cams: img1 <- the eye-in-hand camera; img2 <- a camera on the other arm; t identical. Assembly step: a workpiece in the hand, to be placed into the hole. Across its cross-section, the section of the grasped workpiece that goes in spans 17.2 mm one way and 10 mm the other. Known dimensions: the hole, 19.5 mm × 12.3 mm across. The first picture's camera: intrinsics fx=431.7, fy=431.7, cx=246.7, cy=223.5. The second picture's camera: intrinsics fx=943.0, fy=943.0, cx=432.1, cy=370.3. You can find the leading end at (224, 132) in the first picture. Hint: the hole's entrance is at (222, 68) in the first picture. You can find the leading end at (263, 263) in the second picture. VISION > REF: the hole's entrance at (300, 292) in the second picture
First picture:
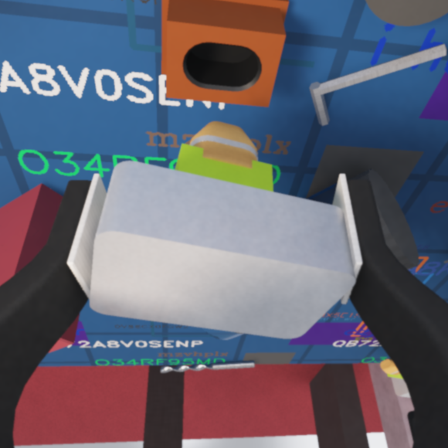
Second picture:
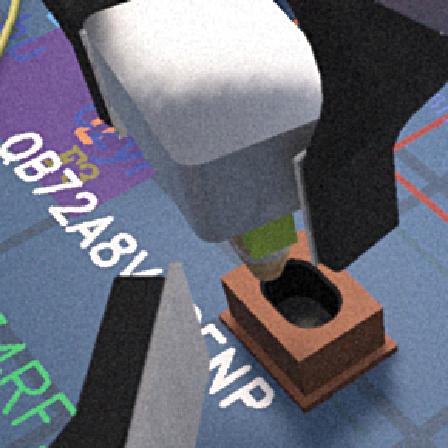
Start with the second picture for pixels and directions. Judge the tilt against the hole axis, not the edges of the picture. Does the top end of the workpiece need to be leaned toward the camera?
Yes

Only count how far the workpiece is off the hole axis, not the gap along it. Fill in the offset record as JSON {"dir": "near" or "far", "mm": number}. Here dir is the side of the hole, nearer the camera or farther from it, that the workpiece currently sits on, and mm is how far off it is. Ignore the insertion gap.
{"dir": "near", "mm": 4}

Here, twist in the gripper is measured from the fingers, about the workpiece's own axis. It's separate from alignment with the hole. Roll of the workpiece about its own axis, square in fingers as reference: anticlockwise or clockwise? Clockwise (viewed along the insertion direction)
clockwise

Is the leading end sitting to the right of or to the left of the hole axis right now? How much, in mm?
left, 7 mm

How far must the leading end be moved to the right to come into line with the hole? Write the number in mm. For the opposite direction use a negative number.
+7

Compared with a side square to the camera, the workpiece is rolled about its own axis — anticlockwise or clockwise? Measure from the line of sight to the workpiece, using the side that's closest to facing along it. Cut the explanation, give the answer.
anticlockwise

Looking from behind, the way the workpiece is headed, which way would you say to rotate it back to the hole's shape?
Counterclockwise.

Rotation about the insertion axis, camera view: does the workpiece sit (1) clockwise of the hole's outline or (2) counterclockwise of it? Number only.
1
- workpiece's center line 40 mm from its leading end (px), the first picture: (218, 262)
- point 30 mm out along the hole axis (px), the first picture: (226, 145)
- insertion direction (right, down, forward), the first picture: [-0.06, -0.80, 0.60]
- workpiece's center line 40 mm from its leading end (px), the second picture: (222, 96)
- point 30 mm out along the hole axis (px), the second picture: (283, 194)
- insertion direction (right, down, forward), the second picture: [-0.01, 0.56, 0.83]
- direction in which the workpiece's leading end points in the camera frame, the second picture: [0.02, 0.60, 0.80]
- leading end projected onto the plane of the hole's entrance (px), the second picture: (273, 313)
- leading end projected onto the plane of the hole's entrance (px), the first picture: (223, 93)

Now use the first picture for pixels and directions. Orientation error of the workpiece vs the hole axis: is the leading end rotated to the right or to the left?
right

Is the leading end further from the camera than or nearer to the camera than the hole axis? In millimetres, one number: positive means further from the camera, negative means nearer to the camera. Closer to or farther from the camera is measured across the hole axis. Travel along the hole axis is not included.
+8

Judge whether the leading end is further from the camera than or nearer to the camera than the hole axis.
further
